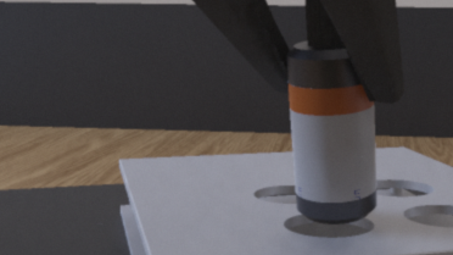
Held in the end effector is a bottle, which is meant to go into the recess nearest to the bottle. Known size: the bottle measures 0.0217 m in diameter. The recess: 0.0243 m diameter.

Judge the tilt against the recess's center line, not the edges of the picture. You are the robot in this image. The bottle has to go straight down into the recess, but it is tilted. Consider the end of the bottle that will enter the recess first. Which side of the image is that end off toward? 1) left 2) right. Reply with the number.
2

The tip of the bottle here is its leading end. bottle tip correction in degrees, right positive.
-4

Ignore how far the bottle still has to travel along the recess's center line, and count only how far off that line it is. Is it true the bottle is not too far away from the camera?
No

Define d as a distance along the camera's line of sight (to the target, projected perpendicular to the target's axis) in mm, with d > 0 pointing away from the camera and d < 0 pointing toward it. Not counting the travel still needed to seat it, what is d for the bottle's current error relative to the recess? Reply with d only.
3.0

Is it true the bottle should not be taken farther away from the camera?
Yes

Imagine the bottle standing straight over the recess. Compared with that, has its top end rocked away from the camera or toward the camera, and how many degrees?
Toward the camera, 7 degrees.

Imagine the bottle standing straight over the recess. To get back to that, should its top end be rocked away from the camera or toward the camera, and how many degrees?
Away from the camera, 7 degrees.

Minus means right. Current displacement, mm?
-2.1 mm
